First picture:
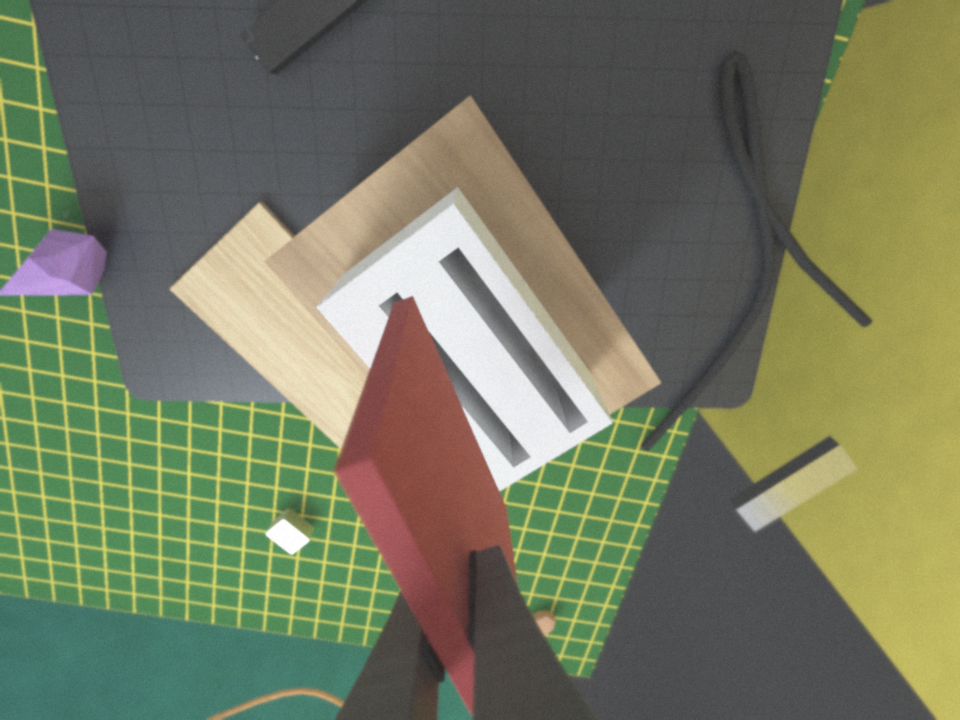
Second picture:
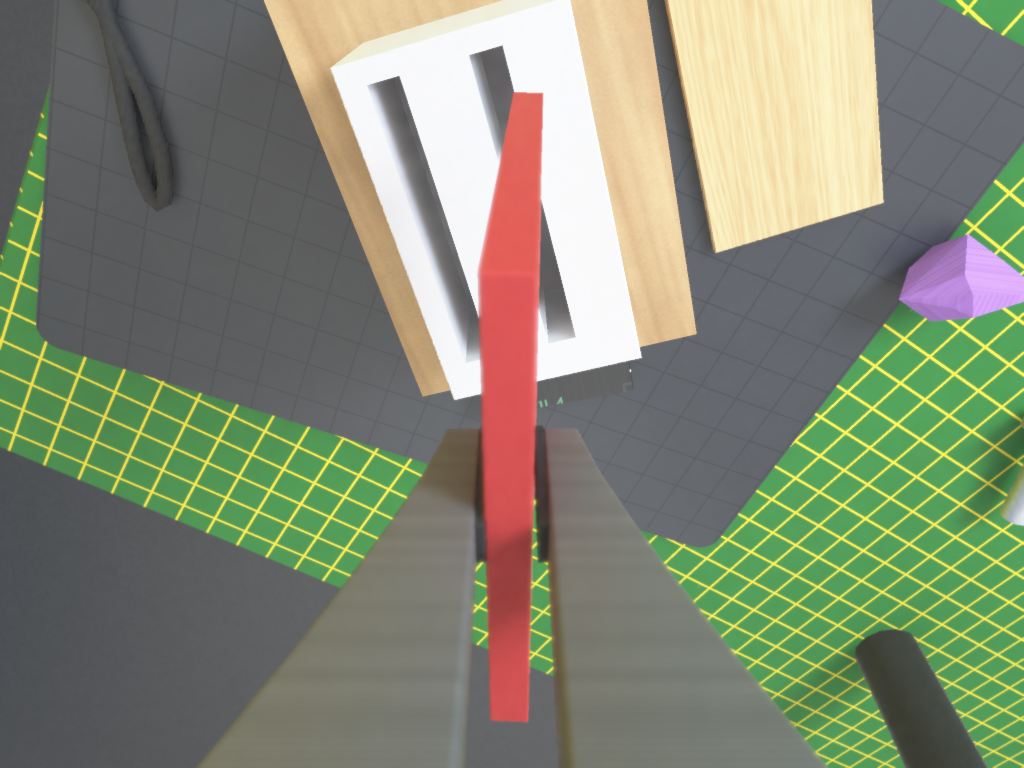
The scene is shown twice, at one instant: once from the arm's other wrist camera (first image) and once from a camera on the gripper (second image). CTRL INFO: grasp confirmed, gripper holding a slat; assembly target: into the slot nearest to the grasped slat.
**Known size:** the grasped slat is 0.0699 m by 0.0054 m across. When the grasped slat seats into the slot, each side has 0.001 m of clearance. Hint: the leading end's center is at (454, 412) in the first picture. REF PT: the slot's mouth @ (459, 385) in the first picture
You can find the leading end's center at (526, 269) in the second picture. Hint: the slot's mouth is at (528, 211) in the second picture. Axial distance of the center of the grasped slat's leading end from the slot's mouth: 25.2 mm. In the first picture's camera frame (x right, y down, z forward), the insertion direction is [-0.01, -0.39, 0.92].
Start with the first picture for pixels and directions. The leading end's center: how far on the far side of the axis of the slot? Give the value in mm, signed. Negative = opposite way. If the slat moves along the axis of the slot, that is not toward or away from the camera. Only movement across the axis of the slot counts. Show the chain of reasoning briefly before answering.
The first picture: leading end at (454, 412), slot at (459, 385)
The second picture: leading end at (526, 269), slot at (528, 211)
Let g be the gap along the axis, d the offset away from the first picture's camera, and s the offset to the right in the first picture
s ≈ -1.0 mm
In the first picture it looks 7.5 mm out along the axis: 0.43 g + 0.9 d + 0.01 s = 7.5
In the second picture it looks 11.7 mm out along the axis: 0.32 g - 0.83 d - 0.45 s = 11.7
Solving: g = 25.4 mm, d = -3.8 mm
Answer: -3.8
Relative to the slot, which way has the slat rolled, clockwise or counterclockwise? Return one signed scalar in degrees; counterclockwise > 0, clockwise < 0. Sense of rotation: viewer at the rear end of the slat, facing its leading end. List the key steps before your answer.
Across its leading end, its midline runs from (445, 415) to (463, 409)
Matched to the slot, that would run from (446, 417) to (462, 407)
So it's rolled about 15° clockwise
Answer: -15
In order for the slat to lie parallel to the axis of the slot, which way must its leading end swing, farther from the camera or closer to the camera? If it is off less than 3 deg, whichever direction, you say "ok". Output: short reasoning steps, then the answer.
If it were straight, the slat would be seen about 28° from end-on
It's seen about 27° from end-on
Its rear end leans 28 - 27 = 1° closer to the camera, so its leading end points farther from the camera
Answer: ok
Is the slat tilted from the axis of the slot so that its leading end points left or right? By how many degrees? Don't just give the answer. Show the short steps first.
Leading end at (454, 412)
50 mm back along its center line: (455, 527)
If it were straight, that would be at (446, 533)
The difference has a component of 8.6 px right
At about 5.12 px/mm, that's 8.6 / 5.12 = 1.7 mm
Its rear end leans asin(1.7 / 50) = 2° that way, so its leading end points left
Answer: Left, 2 deg
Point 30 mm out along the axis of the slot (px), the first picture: (456, 433)
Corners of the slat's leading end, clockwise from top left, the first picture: (393, 302), (413, 295), (506, 506), (489, 512)
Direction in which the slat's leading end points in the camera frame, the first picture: [-0.05, -0.36, 0.93]
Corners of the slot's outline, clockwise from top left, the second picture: (468, 55), (502, 45), (576, 337), (548, 343)
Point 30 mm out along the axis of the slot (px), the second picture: (530, 261)
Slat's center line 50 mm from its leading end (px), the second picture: (517, 406)
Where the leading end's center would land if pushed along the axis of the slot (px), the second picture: (524, 226)
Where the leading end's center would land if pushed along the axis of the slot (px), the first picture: (456, 374)
